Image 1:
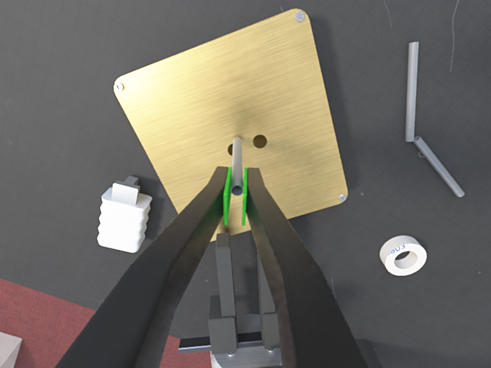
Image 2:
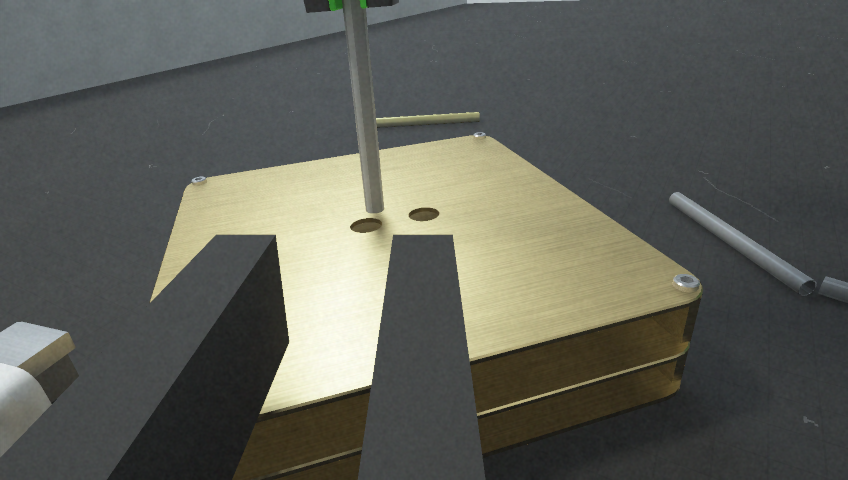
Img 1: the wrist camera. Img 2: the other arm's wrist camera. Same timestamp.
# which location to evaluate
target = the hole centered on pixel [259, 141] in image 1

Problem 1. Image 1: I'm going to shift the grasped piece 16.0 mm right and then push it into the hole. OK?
Yes. It's already straight, so go ahead.
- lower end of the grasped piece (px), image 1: [237, 141]
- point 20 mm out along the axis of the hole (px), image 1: [261, 150]
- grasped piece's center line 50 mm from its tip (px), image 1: [237, 170]
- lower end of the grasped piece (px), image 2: [375, 209]
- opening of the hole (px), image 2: [423, 214]
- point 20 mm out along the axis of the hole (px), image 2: [419, 155]
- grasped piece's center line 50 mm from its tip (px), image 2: [358, 49]
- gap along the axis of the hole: 2.1 mm
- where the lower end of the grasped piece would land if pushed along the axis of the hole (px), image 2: [375, 215]
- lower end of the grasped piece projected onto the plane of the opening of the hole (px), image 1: [237, 140]
